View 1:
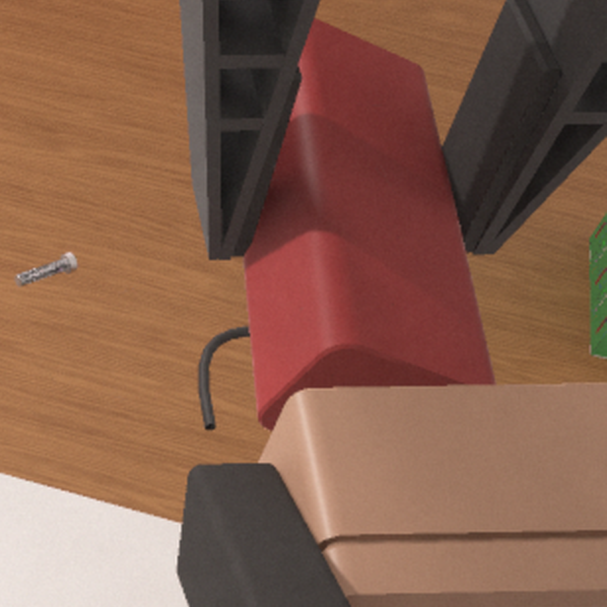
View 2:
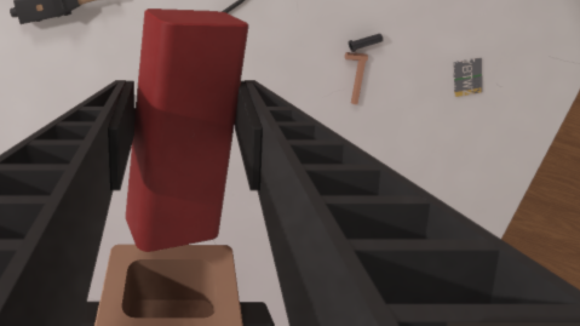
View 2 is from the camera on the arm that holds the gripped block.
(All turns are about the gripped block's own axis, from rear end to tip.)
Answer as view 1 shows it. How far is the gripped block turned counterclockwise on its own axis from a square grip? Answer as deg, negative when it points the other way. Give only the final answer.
-22.1
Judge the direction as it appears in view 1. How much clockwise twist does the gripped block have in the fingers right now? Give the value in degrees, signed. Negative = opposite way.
22.1
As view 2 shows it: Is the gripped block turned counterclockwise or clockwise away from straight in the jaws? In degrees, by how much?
22.1 degrees counterclockwise
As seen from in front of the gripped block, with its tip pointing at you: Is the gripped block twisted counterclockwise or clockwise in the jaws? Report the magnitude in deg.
22.1 degrees clockwise
